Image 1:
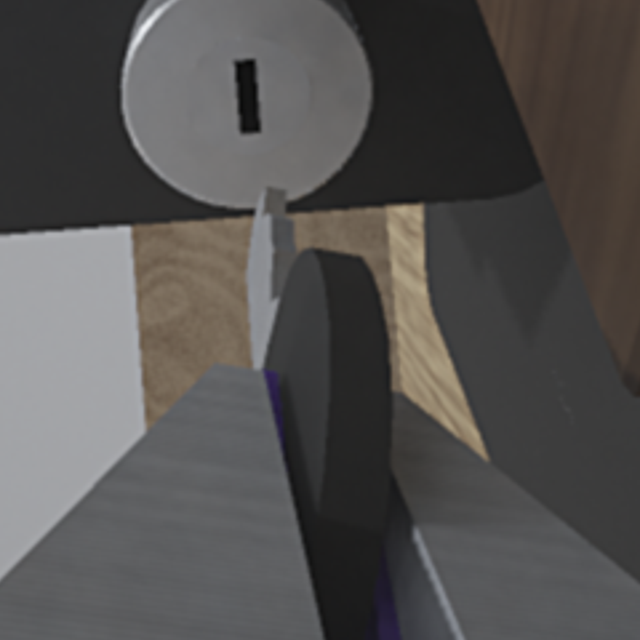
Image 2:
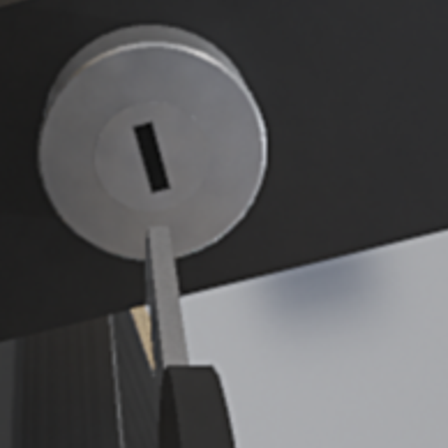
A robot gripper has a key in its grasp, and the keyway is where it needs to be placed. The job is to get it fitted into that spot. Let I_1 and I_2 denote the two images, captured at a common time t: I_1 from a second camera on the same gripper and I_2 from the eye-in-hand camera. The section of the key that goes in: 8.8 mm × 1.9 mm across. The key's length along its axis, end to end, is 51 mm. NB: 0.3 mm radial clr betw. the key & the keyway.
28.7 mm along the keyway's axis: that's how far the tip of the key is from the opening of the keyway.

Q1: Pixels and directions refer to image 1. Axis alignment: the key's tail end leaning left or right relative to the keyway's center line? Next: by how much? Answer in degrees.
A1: right, 1°

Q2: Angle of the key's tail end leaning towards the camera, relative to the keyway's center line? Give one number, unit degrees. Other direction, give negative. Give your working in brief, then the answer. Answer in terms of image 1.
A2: If it were straight, the key would be seen about 29° from end-on
It's seen about 22° from end-on
Its tail end leans 29 - 22 = 7° closer to the camera, so its tip points farther from the camera
=> 7

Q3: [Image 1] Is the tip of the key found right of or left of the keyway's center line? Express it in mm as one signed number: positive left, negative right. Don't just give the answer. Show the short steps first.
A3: Tip at (265, 218), keyway at (247, 97)
Gap along the axis ≈ 28.7 mm
Pushed straight in, it lands at (253, 99)
Its miss has a component of 5.9 px right
Scale that way ≈ 8.58 px/mm
Offset = 5.9 / 8.58 = 0.7 mm
=> -0.7

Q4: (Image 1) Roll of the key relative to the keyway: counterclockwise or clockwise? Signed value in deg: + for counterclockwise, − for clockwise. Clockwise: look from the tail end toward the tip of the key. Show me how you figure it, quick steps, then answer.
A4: Across its tip, its midline runs from (255, 216) to (275, 220)
Matched to the keyway, that would run from (254, 219) to (276, 217)
So it's rolled about 16° clockwise
=> -16
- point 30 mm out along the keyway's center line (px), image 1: (258, 222)
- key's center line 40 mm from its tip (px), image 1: (301, 500)
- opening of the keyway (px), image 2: (151, 158)
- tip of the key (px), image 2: (155, 250)
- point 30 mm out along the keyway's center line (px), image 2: (163, 257)
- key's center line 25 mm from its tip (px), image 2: (176, 422)
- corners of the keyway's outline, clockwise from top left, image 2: (132, 126), (152, 121), (170, 188), (151, 193)
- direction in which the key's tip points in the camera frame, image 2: [-0.03, -0.51, 0.86]
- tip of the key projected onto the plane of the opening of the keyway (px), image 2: (145, 156)
